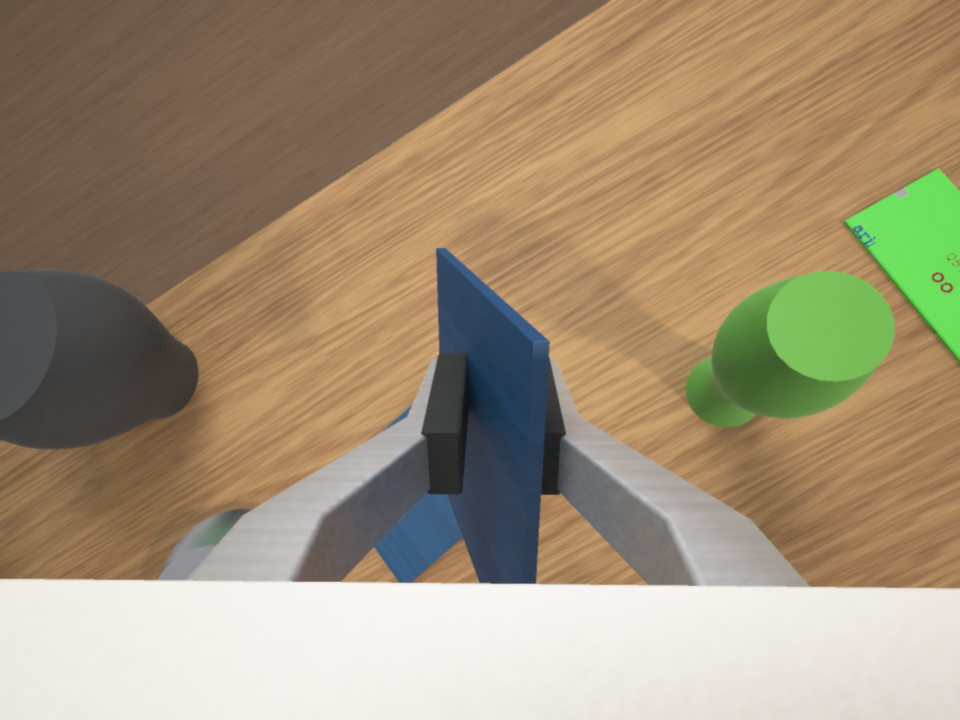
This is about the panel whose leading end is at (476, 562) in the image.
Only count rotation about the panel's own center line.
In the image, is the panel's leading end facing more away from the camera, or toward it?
Away
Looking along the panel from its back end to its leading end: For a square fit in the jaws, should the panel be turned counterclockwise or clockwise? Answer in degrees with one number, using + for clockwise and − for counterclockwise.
+17.1
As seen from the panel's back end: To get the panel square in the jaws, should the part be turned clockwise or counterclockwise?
Clockwise
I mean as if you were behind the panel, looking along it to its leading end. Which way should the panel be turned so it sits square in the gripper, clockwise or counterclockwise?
Clockwise
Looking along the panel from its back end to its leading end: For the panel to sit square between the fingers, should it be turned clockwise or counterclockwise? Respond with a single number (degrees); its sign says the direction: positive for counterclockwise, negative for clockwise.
-17.1
